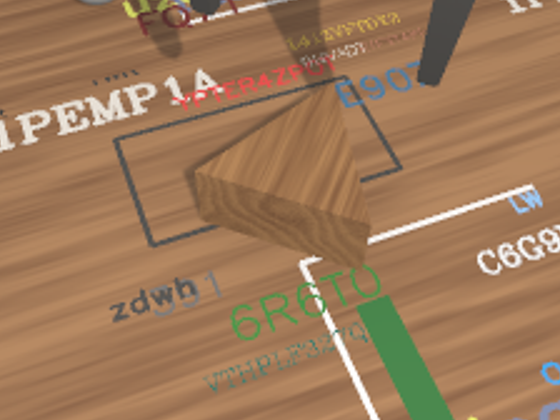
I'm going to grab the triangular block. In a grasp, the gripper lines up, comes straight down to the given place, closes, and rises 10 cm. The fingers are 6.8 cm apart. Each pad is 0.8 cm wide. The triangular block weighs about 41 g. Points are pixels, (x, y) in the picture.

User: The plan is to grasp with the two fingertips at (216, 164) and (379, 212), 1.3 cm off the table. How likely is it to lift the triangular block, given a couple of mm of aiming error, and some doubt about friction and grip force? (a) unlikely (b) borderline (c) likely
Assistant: b
